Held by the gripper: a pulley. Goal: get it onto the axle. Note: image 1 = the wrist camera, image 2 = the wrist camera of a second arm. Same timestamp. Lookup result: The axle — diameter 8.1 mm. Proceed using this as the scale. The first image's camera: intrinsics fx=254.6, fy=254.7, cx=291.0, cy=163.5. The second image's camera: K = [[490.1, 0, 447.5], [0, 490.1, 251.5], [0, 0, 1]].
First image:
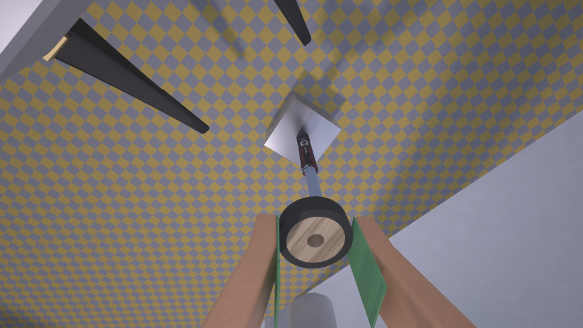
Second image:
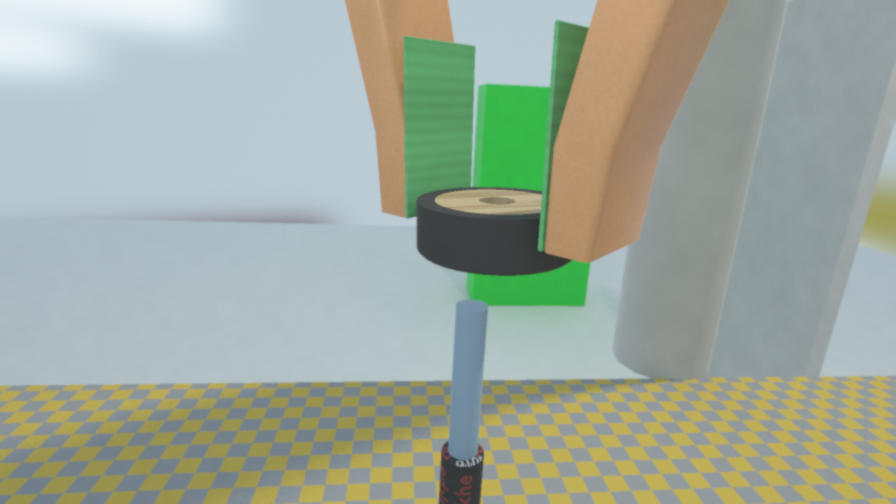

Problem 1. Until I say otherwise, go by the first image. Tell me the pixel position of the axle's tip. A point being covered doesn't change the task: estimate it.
(317, 206)
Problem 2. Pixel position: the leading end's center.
(312, 225)
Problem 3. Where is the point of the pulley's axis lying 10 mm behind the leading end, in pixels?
(315, 238)
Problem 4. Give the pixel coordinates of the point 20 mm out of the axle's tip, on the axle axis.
(323, 229)
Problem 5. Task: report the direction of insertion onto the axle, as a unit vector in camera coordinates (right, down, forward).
[-0.04, -0.45, 0.89]
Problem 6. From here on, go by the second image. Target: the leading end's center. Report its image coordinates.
(494, 250)
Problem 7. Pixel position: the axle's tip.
(472, 305)
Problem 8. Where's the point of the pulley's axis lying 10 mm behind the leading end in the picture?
(496, 208)
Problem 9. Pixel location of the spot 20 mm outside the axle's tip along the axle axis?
(477, 228)
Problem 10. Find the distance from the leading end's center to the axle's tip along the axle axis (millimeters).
15.4 mm
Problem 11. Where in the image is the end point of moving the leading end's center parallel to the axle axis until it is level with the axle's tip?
(490, 310)
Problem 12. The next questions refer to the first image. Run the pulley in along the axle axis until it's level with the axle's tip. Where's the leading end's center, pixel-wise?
(309, 207)
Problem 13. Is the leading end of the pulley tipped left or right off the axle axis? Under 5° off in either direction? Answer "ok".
ok
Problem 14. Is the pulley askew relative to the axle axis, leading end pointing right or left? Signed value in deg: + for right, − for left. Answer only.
-1
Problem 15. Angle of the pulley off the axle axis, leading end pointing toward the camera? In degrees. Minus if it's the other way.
-1
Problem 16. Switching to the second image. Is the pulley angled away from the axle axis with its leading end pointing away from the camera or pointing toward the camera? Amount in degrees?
Away, 1°
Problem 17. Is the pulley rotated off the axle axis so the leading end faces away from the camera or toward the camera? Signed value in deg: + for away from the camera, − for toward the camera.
1
